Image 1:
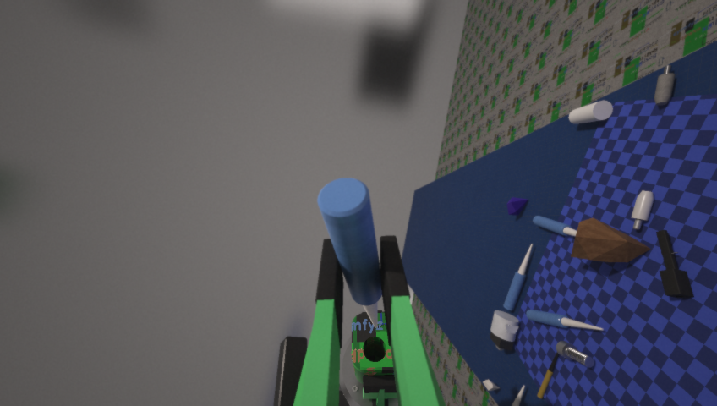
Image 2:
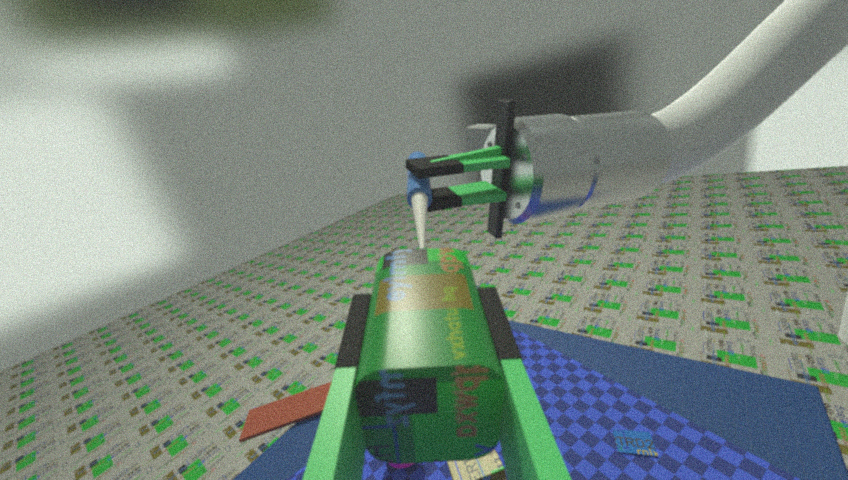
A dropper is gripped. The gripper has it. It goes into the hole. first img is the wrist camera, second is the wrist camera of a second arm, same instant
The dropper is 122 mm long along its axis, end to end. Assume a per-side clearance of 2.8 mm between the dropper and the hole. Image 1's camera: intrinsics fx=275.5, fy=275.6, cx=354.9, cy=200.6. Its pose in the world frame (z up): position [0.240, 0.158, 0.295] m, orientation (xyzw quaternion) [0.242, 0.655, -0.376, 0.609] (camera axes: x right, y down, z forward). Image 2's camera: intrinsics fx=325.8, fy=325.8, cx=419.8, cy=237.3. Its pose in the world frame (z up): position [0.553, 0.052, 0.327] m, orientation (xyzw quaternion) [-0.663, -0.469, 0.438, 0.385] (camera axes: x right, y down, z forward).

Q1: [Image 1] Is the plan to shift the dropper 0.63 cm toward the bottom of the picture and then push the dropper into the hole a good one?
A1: Not yet. Tilt the dropper's back end 5 deg to the right, pivoting on its tip. Then make that move, and slide it straight in.
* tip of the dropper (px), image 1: [375, 326]
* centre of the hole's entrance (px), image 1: [374, 348]
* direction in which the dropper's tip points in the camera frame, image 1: [0.14, 0.66, 0.74]
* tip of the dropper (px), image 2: [422, 249]
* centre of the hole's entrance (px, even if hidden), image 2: [439, 280]
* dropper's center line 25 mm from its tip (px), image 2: [420, 223]
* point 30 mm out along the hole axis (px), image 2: [434, 244]
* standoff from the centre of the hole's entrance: 2.72 cm
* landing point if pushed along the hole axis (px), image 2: [423, 282]
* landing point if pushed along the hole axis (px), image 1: [375, 338]
